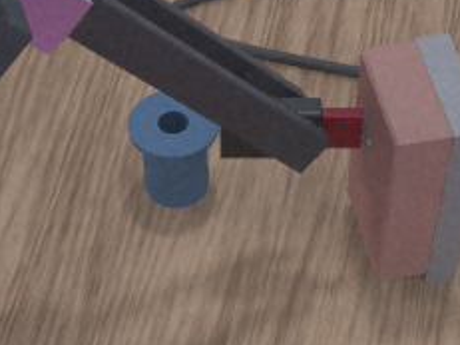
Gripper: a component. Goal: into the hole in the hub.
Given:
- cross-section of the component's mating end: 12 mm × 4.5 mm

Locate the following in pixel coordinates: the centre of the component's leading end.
(361,128)

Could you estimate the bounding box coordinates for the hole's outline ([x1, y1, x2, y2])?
[361, 108, 369, 149]

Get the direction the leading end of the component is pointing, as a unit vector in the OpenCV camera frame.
[1.00, 0.00, -0.02]

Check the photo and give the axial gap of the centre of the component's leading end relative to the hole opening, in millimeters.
3.5 mm

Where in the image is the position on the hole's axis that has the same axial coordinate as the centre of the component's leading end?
(353,130)

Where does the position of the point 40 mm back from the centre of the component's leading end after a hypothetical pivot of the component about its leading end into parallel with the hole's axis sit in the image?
(226,150)

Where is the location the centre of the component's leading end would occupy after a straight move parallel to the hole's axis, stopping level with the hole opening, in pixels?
(373,126)

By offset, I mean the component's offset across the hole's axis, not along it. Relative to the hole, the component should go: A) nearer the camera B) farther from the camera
B

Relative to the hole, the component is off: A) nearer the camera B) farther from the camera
A

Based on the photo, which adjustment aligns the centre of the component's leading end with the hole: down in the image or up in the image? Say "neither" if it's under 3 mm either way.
neither

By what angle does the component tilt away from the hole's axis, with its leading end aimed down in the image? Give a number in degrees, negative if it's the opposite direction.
9

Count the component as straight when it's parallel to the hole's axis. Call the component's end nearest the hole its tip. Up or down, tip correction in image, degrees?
Up 9°

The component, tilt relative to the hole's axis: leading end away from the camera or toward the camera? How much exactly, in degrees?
Toward, 7 deg
